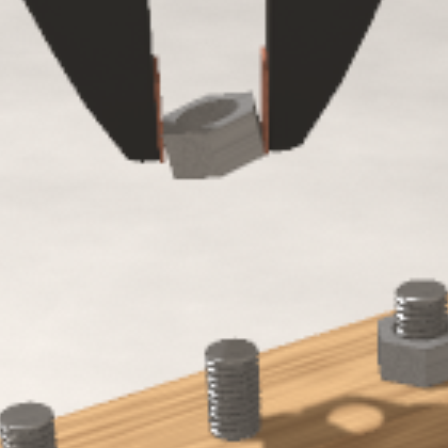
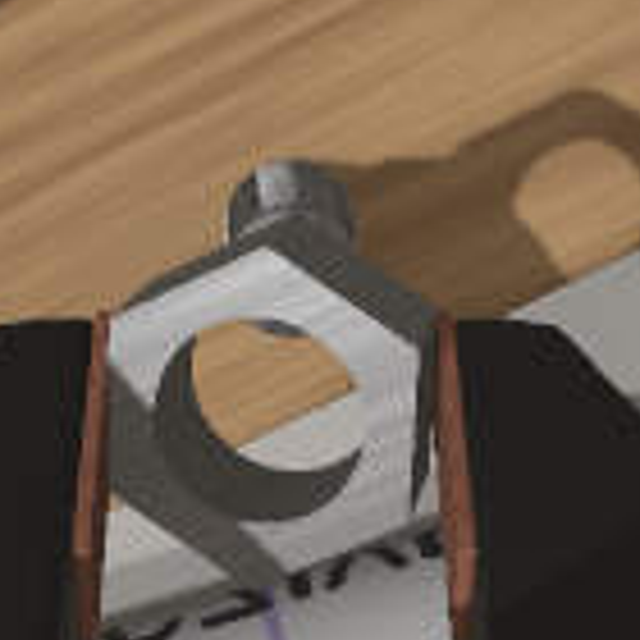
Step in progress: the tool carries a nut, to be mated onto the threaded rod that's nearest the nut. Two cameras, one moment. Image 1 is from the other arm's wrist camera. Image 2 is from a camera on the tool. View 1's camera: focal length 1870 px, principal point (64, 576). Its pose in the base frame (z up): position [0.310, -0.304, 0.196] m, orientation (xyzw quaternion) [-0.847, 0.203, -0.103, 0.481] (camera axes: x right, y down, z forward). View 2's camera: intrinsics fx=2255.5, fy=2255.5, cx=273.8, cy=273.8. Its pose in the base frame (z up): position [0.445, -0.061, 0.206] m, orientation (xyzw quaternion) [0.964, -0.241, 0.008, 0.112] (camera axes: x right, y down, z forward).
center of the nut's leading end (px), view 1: (219, 158)
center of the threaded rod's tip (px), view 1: (231, 349)
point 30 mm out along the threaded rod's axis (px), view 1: (221, 152)
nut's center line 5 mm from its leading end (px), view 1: (210, 125)
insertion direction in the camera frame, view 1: [0.09, 0.83, 0.54]
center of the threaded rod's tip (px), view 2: (291, 272)
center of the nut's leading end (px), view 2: (290, 374)
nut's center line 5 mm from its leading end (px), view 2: (267, 408)
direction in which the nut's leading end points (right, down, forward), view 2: [0.20, -0.24, 0.95]
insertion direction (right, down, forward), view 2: [0.00, -0.25, 0.97]
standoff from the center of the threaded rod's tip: 28.2 mm
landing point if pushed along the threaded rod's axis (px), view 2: (286, 227)
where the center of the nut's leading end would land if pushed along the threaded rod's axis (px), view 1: (228, 341)

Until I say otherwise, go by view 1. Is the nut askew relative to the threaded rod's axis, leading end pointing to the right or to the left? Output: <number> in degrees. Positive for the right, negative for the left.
+11

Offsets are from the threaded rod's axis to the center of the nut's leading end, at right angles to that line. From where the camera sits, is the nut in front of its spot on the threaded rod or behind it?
behind

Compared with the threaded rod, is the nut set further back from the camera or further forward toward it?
Further back
